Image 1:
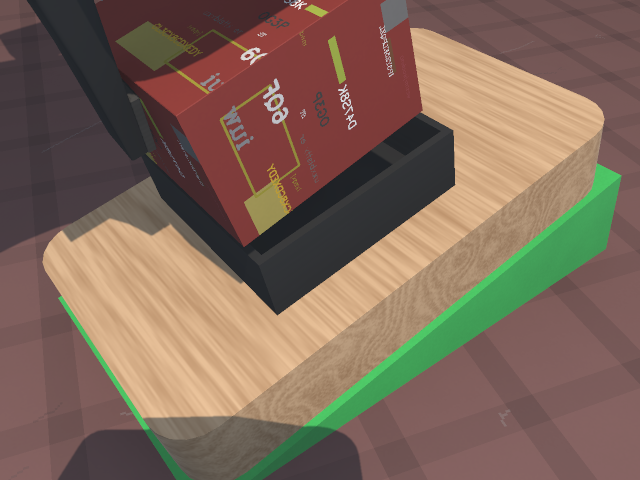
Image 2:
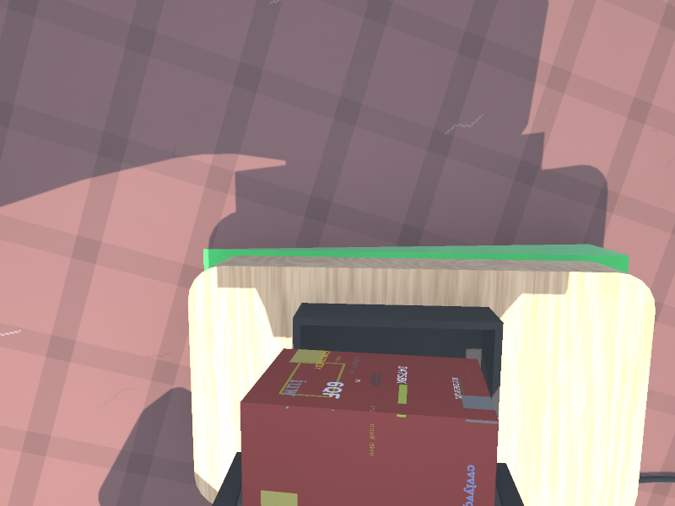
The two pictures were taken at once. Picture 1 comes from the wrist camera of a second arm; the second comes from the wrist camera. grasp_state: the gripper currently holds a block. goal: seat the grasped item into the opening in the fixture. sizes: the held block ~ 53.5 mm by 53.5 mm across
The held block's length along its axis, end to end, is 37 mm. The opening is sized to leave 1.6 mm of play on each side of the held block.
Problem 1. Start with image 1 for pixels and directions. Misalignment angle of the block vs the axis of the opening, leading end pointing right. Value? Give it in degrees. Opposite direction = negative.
+4
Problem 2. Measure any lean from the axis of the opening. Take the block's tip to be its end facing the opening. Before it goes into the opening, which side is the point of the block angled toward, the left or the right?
It's angled toward the right.
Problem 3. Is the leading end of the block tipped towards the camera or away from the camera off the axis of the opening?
away
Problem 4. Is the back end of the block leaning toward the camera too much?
Yes
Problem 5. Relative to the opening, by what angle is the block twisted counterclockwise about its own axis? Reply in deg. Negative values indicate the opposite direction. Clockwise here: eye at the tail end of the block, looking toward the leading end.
0
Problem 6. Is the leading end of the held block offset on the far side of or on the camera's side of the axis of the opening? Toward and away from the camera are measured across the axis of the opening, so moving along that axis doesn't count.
camera's side
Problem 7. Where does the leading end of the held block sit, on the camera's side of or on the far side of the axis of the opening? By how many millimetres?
5.4 mm to the camera's side
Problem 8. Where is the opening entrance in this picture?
[287, 140]
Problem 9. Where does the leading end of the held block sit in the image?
[270, 128]
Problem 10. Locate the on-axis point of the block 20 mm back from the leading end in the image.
[245, 62]
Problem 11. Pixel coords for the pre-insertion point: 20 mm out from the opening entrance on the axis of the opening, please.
[270, 77]
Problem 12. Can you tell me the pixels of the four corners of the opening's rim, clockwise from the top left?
[148, 149], [306, 56], [441, 131], [261, 255]
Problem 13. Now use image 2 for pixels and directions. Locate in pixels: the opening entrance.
[394, 419]
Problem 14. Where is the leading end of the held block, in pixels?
[376, 444]
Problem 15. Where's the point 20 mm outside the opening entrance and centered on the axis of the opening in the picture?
[397, 454]
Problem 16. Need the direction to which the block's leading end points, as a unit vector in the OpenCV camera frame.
[0.15, -0.14, 0.98]
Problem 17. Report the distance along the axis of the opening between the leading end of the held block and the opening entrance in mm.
9.2 mm
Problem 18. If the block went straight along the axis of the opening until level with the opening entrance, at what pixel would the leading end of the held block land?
[376, 428]
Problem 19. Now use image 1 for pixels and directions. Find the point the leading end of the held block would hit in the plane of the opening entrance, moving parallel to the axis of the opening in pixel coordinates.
[278, 156]
